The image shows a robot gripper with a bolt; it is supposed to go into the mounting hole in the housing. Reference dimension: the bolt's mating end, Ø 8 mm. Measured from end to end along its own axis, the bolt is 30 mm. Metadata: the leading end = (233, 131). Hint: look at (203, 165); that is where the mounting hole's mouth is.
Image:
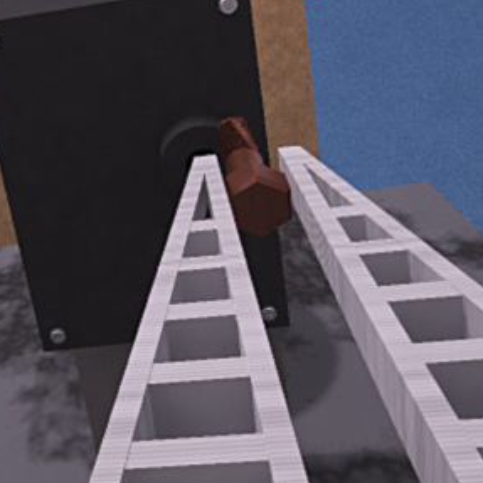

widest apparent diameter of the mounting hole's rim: 36 px
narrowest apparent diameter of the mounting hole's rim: 32 px
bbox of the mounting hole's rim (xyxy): [185, 148, 221, 181]
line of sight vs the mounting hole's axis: 27°
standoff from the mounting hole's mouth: 7 mm
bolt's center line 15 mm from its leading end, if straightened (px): (244, 159)
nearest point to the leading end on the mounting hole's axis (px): (206, 179)
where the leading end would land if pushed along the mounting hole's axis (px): (229, 119)
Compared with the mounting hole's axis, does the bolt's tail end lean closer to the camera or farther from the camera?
farther
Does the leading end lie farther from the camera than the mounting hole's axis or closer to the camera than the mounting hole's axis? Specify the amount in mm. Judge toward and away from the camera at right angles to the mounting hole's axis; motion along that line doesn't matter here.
10 mm closer
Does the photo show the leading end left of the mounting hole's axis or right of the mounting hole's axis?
right
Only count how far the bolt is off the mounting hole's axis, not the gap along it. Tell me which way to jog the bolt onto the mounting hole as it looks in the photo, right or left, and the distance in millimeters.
Left, 9 millimeters
